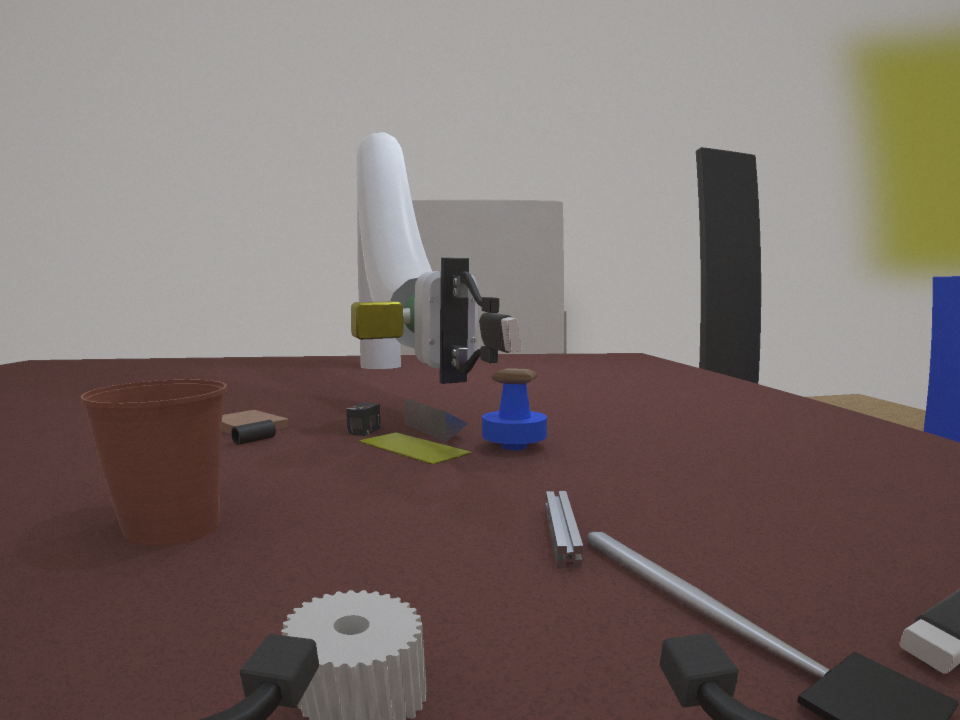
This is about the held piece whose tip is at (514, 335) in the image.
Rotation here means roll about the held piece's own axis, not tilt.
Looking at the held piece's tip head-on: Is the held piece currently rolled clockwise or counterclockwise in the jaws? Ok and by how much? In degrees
Counterclockwise, 10°
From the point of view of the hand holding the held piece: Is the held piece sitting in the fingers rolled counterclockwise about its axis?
No
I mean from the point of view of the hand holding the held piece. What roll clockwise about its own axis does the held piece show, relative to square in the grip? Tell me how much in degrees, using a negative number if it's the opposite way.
10
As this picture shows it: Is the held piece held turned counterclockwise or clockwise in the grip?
Counterclockwise
